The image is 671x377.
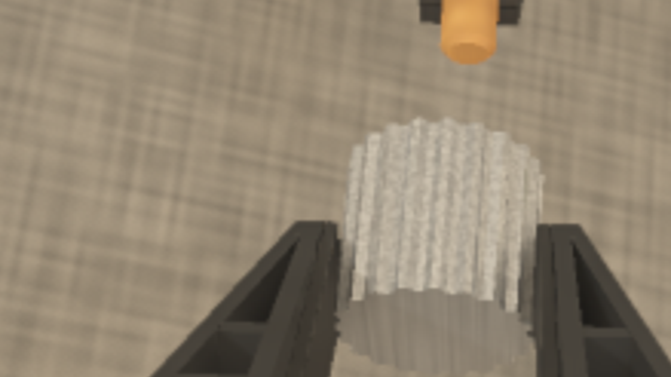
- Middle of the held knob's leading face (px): [446, 170]
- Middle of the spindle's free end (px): [467, 53]
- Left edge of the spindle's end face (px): [447, 52]
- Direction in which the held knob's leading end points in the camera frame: [0.06, -0.88, 0.46]
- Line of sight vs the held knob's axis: 59 degrees
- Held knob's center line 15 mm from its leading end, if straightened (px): [438, 323]
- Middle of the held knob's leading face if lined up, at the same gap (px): [462, 170]
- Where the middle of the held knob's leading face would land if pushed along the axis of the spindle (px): [451, 53]
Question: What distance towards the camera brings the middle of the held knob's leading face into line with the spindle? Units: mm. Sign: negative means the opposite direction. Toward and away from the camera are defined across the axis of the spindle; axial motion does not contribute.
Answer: 0.1
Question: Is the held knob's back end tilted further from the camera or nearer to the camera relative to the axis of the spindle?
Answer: Nearer
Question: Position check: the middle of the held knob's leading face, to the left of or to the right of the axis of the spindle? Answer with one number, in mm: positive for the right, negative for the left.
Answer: -1.5
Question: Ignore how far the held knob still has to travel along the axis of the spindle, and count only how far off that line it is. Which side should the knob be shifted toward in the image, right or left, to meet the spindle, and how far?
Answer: Right, 1.5 mm
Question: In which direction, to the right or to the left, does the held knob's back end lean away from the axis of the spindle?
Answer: Left
